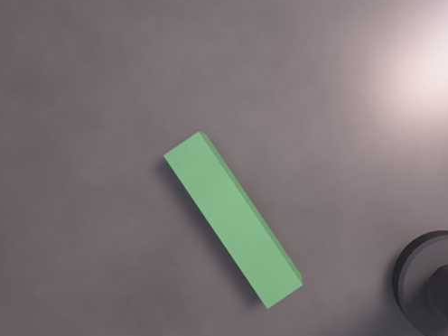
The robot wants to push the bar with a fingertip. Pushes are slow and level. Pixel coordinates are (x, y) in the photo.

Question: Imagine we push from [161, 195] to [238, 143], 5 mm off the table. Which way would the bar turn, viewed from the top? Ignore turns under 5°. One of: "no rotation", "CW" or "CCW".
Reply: CW
